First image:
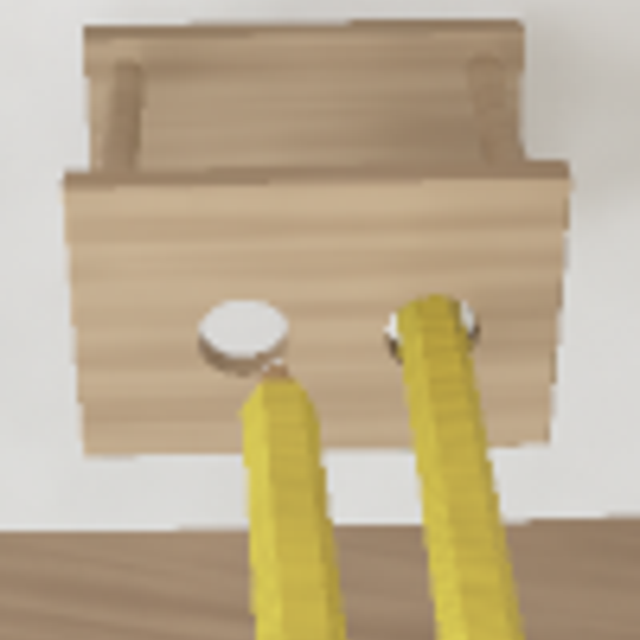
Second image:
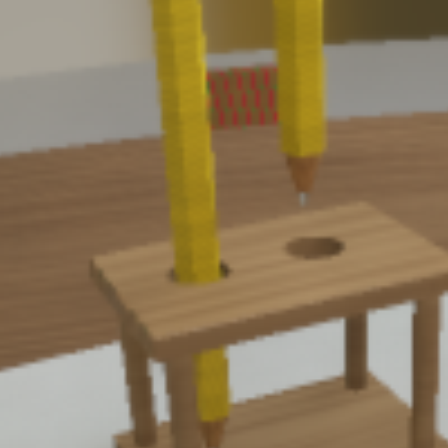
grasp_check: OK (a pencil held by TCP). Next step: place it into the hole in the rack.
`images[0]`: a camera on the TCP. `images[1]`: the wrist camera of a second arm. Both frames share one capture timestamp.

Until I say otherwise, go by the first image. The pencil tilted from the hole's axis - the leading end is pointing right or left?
Left
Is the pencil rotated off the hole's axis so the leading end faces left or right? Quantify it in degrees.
2° left
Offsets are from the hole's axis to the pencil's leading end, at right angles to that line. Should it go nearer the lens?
No
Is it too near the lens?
Yes
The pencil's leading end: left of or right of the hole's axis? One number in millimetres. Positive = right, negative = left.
3.5
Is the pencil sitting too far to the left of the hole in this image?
No
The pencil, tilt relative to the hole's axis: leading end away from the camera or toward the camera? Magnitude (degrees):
5° away
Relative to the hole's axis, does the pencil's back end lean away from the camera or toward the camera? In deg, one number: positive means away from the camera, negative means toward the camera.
-5
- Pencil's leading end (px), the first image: (274, 361)
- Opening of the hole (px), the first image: (243, 338)
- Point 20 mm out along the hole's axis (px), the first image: (245, 441)
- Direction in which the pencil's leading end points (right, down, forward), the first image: [-0.04, -0.42, 0.91]
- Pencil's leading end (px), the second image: (304, 204)
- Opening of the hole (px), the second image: (314, 247)
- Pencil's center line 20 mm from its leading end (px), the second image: (301, 97)
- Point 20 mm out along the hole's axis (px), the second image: (310, 143)
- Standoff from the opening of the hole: 10.2 mm
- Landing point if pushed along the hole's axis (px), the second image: (306, 258)
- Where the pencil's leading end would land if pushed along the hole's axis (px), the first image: (272, 311)
